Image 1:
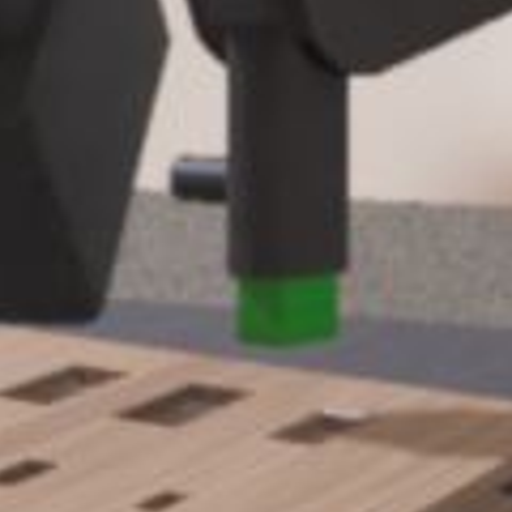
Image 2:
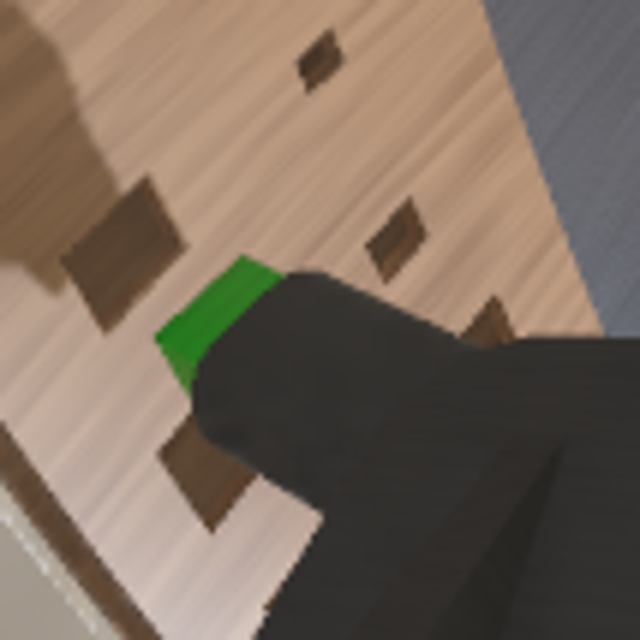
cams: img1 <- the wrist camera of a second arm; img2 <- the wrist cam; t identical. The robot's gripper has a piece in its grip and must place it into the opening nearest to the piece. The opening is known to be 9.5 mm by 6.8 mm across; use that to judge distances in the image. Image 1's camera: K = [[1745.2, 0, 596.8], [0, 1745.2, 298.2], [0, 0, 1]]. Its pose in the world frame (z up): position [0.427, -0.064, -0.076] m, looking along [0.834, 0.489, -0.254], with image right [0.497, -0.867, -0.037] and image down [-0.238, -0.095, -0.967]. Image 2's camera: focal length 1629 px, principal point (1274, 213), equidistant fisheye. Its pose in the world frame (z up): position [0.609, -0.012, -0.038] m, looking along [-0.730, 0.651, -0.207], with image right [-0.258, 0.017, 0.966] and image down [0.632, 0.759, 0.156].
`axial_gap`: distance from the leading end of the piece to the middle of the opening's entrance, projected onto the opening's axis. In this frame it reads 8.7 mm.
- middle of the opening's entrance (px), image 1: (318, 427)
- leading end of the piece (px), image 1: (288, 341)
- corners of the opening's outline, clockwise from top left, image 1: (263, 436), (321, 409), (372, 417), (315, 445)
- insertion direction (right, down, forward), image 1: [0.04, 0.97, 0.25]
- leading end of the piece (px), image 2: (214, 327)
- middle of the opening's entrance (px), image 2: (126, 253)
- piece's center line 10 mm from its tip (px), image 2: (296, 373)
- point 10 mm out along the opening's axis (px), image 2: (211, 279)
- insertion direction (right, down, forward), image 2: [-0.97, -0.16, 0.21]
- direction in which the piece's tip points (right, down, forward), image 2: [-0.92, -0.26, 0.30]
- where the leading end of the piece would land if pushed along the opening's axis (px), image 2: (141, 303)
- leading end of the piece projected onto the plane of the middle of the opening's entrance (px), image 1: (295, 419)
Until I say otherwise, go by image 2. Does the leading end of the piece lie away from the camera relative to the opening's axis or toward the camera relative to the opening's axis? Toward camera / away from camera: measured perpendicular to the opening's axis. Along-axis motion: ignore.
away
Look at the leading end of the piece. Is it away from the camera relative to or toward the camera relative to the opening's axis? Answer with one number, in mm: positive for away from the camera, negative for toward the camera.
3
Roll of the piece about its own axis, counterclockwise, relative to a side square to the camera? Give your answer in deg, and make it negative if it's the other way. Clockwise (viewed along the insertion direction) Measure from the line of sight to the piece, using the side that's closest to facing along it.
-26
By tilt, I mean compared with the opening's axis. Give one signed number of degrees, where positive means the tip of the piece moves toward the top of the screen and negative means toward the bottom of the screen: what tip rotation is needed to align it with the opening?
-7
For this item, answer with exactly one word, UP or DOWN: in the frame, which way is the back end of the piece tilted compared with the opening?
DOWN
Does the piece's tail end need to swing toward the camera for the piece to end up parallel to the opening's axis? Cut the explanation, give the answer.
no
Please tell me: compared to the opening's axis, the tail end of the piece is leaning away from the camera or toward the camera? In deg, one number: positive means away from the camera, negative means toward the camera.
-4
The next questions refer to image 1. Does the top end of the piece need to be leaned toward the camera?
Yes
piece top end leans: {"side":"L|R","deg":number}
{"side":"R","deg":5}
